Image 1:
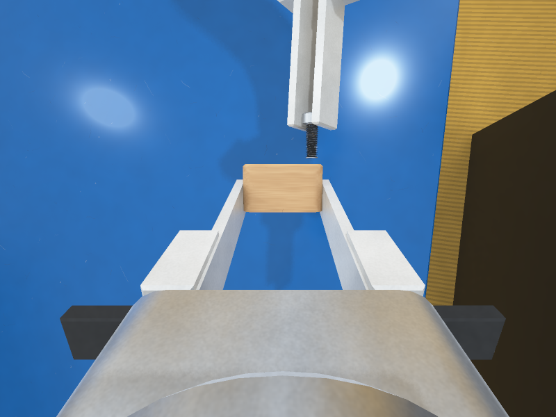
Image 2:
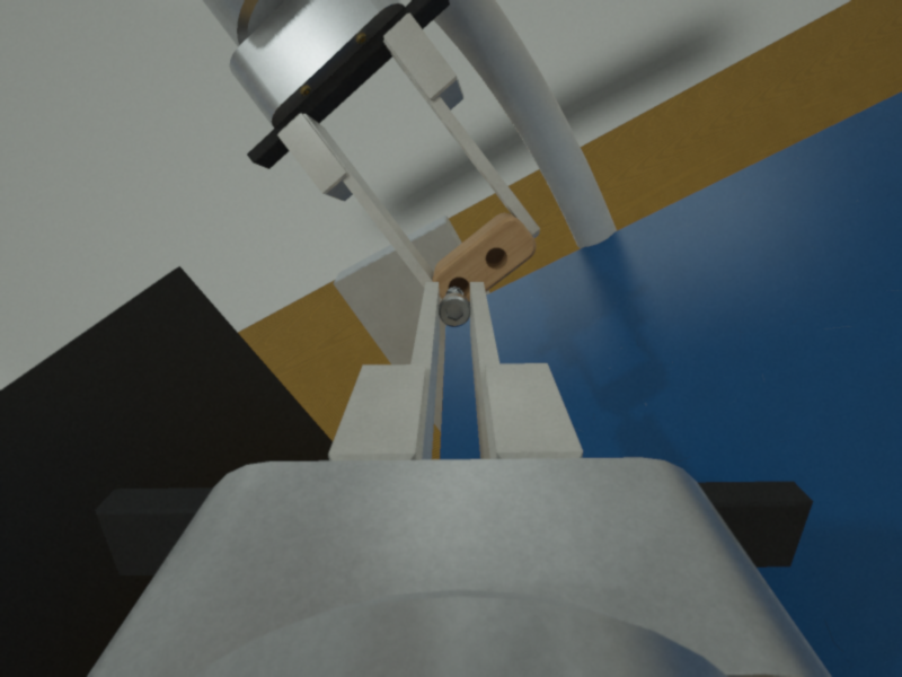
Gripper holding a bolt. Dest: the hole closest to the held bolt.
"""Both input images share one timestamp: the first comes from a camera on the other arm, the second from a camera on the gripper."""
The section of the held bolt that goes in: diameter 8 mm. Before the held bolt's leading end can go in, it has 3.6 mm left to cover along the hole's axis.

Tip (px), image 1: (311,158)
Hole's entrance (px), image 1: (306,163)
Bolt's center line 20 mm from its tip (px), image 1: (312,124)
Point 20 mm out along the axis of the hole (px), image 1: (306,130)
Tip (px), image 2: (454,295)
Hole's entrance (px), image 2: (459,287)
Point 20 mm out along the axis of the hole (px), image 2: (459,298)
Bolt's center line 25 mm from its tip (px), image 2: (454,311)
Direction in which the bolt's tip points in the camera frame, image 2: [-0.01, -0.29, 0.96]
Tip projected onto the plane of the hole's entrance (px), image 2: (454,293)
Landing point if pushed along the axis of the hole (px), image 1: (311,163)
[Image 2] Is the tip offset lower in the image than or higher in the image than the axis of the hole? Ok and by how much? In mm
Lower, 2.8 mm
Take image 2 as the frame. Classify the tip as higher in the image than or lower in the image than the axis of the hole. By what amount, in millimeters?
Lower, 2.8 mm
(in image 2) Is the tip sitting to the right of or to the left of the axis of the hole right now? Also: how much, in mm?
Left, 2.0 mm
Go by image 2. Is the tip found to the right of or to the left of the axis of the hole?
Left
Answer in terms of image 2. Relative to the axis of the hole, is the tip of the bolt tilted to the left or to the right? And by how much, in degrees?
0 deg
